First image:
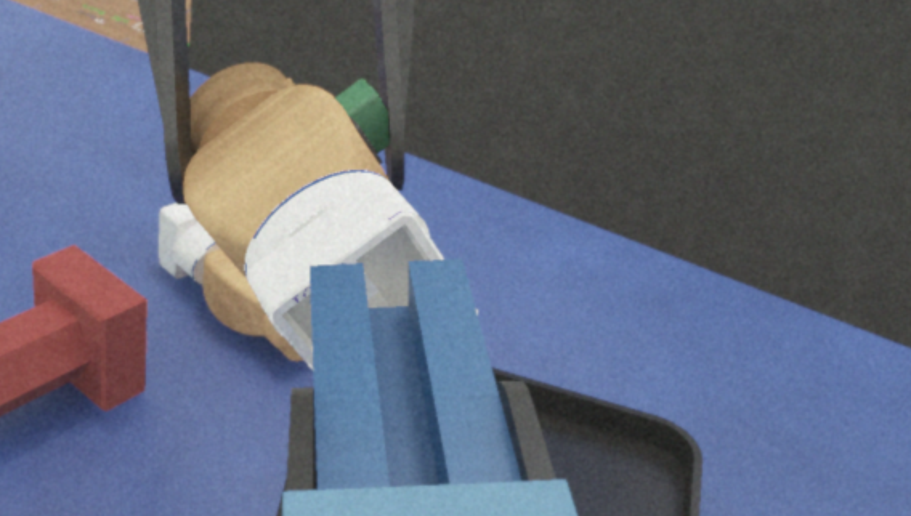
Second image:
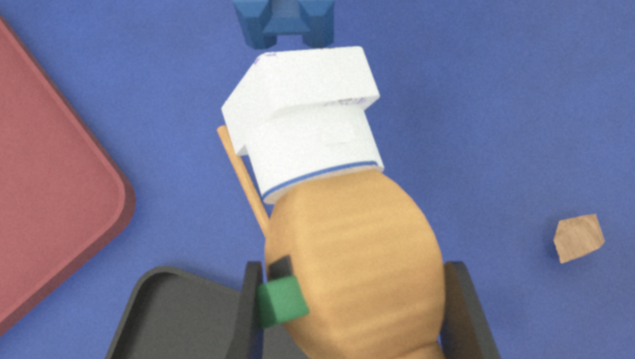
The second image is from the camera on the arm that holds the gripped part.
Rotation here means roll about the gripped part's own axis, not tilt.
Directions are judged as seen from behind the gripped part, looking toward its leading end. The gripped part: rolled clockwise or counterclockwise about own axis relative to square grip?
Clockwise
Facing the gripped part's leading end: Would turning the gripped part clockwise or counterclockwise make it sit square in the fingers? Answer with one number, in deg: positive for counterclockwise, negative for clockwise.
-28
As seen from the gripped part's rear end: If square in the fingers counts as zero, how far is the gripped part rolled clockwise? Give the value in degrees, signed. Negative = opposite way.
+28
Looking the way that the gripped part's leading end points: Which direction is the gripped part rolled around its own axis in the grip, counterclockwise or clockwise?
Clockwise
